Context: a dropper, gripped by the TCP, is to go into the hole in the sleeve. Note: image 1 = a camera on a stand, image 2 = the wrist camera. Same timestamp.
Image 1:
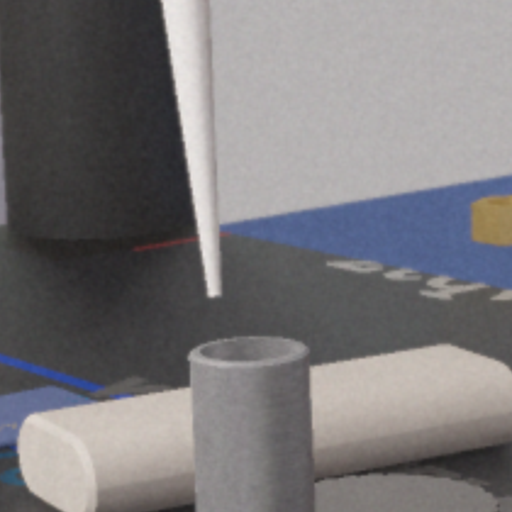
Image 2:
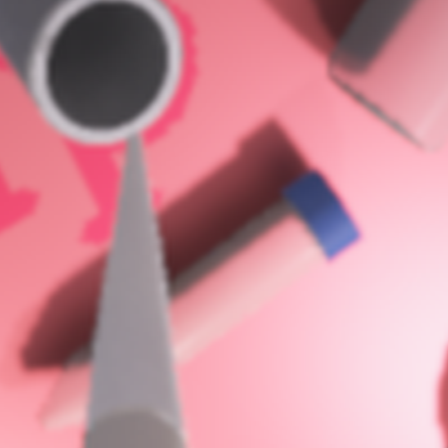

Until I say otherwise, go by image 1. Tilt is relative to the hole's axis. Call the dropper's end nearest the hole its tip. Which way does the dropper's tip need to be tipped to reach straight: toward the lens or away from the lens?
Away from the lens, by 17.2°.
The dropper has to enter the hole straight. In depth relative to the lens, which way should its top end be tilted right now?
Toward the lens
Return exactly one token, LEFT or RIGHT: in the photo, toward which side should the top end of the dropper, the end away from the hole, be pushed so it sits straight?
RIGHT
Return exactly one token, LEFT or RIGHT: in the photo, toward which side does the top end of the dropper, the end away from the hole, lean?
LEFT
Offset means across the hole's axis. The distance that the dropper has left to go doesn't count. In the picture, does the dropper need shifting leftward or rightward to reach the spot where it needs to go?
It needs shifting rightward.
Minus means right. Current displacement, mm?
4 mm
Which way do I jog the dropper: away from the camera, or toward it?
away
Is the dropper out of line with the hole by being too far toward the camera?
Yes
